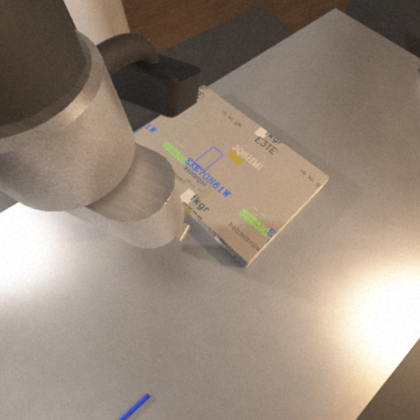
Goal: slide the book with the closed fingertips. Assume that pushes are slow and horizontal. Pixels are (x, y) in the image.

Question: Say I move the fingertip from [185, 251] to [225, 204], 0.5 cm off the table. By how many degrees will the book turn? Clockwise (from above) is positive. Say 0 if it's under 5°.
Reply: -15
